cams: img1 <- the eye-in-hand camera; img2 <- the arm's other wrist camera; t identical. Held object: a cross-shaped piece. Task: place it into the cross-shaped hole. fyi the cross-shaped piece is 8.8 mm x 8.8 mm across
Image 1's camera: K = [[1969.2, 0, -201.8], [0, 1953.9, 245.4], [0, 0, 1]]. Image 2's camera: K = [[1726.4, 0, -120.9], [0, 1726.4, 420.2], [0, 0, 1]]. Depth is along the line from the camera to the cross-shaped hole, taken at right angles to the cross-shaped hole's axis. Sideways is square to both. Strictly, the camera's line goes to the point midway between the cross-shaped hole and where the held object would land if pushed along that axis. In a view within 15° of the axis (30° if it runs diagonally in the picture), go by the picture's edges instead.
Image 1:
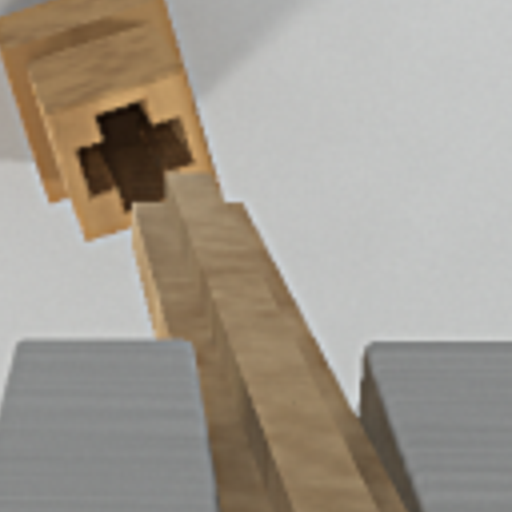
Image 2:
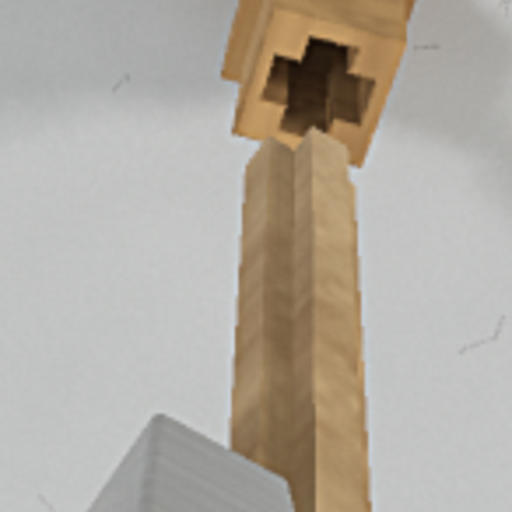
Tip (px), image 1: (186, 223)
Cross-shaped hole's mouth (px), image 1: (135, 157)
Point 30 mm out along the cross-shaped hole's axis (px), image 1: (189, 256)
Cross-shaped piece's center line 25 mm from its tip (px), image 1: (217, 304)
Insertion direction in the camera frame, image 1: [0.02, -0.30, 0.95]
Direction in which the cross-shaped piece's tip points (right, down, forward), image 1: [0.11, -0.23, 0.97]
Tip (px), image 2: (299, 173)
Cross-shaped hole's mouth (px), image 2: (317, 90)
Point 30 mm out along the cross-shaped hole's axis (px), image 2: (309, 211)
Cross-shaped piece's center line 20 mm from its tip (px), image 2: (299, 294)
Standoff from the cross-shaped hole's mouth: 2.24 cm
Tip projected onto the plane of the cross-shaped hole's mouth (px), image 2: (306, 88)
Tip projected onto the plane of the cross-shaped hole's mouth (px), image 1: (146, 153)
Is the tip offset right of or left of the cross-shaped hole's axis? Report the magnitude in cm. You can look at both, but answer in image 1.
0.11 cm right
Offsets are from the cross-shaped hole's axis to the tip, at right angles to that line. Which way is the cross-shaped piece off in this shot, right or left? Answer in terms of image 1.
It's off to the right.
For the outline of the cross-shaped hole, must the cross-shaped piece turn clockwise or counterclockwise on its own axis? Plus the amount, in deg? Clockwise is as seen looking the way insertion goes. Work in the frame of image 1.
17 deg counterclockwise
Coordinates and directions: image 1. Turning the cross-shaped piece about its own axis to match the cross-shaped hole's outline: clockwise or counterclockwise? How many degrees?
17 deg counterclockwise
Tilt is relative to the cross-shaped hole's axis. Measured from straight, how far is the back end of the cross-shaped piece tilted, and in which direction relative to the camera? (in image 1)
6°, toward the camera
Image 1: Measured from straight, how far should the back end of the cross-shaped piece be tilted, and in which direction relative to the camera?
6°, away from the camera
